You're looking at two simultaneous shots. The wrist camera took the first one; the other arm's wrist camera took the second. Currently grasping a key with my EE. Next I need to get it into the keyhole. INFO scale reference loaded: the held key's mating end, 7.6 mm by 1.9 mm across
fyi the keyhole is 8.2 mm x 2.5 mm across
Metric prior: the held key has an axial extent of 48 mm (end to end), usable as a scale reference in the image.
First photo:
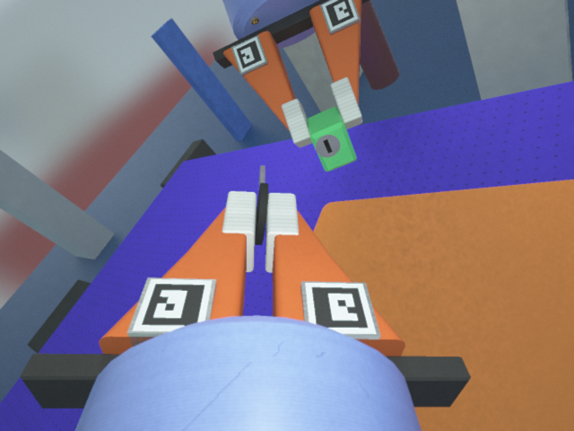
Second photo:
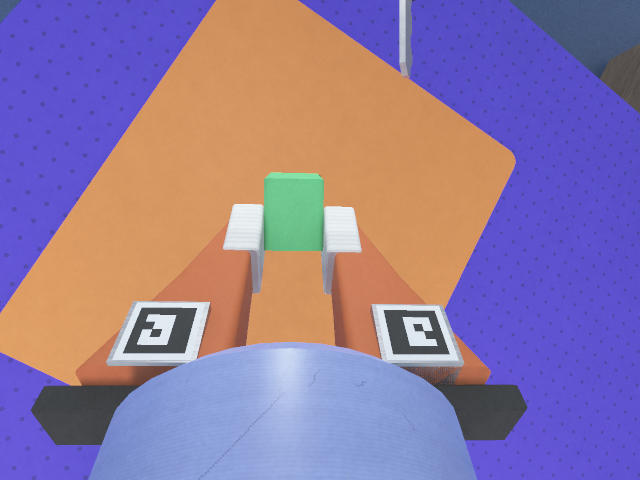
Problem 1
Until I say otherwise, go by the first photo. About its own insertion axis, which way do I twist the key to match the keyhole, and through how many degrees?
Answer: Counterclockwise, through 33.6 degrees.
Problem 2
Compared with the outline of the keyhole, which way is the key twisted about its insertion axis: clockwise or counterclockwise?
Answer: It's twisted clockwise.
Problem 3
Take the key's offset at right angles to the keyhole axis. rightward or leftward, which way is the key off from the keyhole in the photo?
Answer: leftward
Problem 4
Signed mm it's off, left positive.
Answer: 35 mm
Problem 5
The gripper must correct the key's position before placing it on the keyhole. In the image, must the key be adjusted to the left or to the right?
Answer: To the right
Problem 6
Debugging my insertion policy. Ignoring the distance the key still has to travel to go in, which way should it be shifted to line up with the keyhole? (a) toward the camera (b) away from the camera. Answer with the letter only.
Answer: b
